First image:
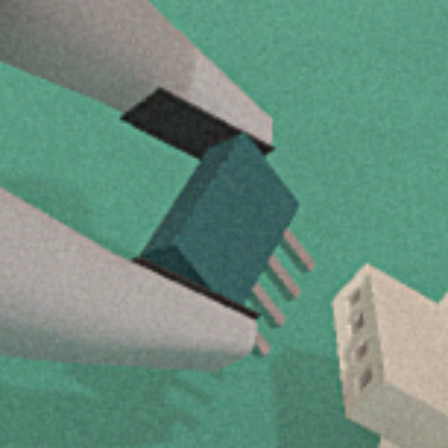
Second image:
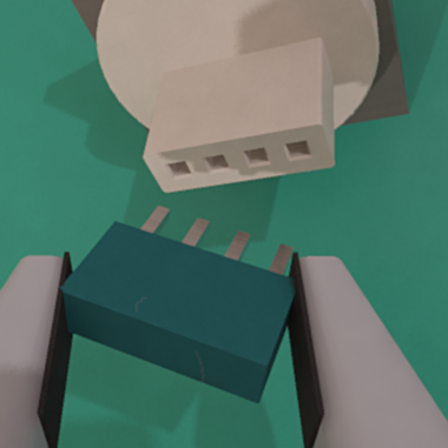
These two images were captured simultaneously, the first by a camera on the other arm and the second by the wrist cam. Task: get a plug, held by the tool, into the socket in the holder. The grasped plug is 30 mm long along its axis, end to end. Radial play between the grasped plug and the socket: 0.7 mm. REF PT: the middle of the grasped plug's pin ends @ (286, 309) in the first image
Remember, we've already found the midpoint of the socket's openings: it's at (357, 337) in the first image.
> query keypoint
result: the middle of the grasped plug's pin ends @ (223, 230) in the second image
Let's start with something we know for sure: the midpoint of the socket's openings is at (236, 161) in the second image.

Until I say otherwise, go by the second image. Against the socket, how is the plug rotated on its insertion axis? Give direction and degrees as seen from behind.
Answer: Clockwise 22°

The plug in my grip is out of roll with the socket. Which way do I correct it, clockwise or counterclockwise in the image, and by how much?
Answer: Counterclockwise, by 22°.

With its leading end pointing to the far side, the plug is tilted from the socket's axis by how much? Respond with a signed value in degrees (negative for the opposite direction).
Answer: 15

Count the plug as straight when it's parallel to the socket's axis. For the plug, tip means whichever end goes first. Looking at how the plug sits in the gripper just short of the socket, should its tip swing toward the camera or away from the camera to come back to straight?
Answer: Its tip should swing 15° toward the camera.

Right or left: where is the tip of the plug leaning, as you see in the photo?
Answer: right

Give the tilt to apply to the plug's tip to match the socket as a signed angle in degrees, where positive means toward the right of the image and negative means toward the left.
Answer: -15°

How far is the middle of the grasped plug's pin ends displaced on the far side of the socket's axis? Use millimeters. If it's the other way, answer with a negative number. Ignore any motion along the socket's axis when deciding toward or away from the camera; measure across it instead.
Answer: 4.5

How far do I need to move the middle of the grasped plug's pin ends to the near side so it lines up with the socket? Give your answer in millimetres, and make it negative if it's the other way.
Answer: 4.5
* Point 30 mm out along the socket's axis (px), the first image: (228, 265)
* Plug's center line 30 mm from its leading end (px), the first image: (194, 193)
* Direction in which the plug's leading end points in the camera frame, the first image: [0.59, 0.75, 0.31]
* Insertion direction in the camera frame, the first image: [0.83, 0.48, 0.29]
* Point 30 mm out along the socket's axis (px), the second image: (220, 294)
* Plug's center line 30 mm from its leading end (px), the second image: (158, 343)
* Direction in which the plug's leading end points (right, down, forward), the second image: [0.37, -0.51, 0.77]
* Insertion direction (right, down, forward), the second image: [0.14, -0.75, 0.64]
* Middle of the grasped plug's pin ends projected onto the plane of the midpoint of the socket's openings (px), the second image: (230, 176)
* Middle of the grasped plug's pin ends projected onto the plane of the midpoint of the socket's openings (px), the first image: (344, 342)

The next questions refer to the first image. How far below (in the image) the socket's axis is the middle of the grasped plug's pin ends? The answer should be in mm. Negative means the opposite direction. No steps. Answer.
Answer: 2.0

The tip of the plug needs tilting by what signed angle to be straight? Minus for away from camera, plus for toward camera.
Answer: +3°
